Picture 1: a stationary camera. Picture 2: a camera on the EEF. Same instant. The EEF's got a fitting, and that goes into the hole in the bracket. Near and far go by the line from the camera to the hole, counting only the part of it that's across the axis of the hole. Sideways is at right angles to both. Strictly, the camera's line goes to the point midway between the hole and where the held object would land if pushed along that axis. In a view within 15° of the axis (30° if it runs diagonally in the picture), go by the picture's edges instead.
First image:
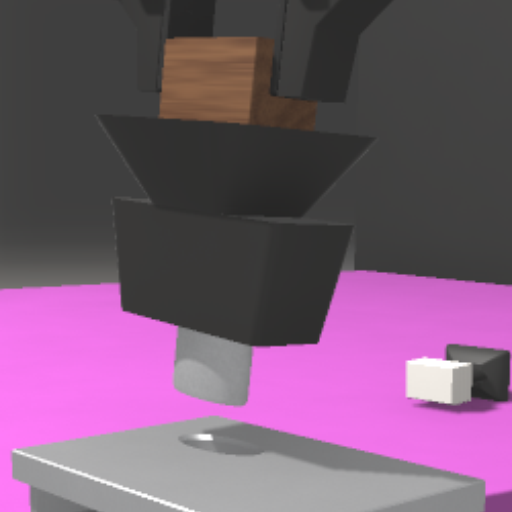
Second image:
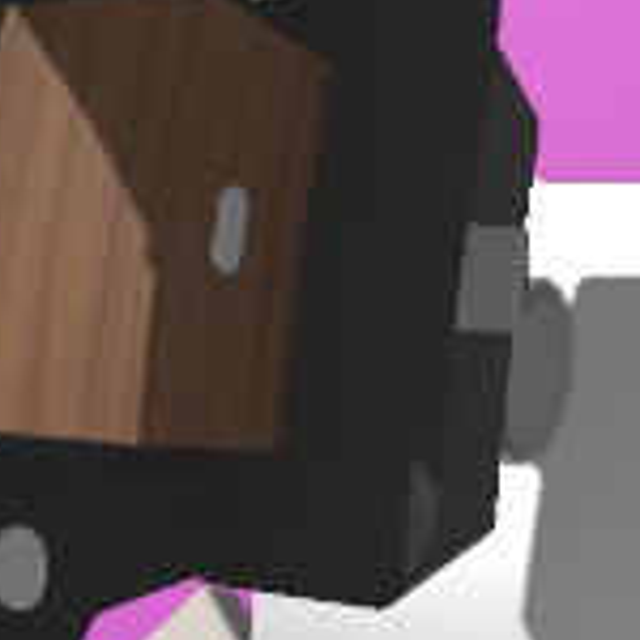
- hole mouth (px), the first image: (219, 444)
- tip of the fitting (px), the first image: (209, 395)
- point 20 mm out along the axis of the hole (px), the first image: (220, 359)
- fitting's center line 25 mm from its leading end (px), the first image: (219, 288)
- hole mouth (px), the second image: (527, 370)
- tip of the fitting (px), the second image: (488, 332)
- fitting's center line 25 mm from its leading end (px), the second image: (398, 306)
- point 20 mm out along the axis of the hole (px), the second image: (460, 342)
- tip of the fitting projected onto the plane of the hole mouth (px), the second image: (523, 349)
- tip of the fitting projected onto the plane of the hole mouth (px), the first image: (208, 442)
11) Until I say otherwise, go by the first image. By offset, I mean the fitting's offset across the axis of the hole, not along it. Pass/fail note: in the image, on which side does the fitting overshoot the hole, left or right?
Left
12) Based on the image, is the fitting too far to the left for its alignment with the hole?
Yes
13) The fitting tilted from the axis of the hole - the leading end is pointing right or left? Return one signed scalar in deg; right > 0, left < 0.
-5
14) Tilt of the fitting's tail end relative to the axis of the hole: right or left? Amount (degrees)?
5 deg right
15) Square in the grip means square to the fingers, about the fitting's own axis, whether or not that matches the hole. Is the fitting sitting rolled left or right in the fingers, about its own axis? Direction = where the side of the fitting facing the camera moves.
left
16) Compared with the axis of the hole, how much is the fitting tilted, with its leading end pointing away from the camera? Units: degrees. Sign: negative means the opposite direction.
1
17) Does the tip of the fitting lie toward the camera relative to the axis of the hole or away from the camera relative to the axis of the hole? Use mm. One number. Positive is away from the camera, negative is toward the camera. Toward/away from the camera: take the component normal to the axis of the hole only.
1.5
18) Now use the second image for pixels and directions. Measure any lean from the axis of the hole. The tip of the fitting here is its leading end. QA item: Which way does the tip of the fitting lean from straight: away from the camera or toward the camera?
The tip leans 4° away from the camera.
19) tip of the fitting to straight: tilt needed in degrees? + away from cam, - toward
-4°
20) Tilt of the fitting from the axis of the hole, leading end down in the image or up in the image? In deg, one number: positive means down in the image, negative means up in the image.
-3
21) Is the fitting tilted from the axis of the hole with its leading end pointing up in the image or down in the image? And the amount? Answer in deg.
3 deg up
